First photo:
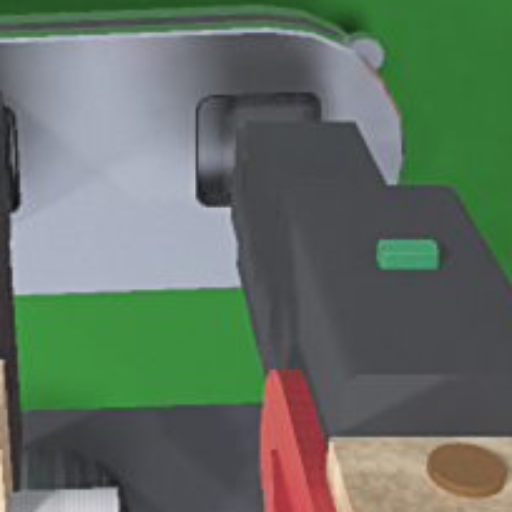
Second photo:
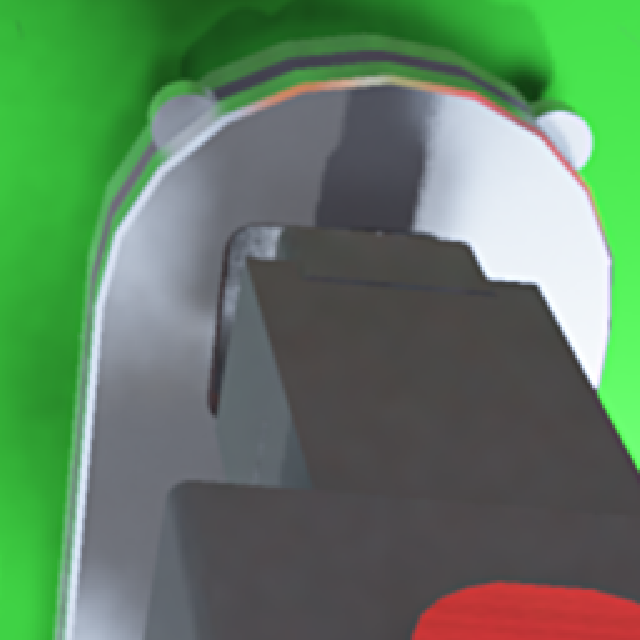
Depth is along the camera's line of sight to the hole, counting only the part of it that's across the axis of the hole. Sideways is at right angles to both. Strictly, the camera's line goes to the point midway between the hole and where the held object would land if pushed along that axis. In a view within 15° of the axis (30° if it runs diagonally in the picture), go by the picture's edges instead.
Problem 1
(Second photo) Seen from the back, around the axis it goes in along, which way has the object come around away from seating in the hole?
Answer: Clockwise

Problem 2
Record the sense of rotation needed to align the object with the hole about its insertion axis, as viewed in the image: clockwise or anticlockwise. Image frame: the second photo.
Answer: anticlockwise

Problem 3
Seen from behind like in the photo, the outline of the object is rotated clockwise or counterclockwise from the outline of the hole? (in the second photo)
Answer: clockwise

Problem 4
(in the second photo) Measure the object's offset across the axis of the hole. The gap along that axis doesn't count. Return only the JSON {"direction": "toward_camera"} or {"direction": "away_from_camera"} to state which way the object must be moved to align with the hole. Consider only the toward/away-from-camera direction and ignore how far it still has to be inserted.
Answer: {"direction": "away_from_camera"}

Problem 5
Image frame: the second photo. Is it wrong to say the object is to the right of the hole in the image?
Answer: No

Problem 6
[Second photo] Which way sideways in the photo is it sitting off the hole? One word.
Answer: right

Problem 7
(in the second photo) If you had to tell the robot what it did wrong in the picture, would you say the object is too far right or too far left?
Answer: I'd say it's too far right.
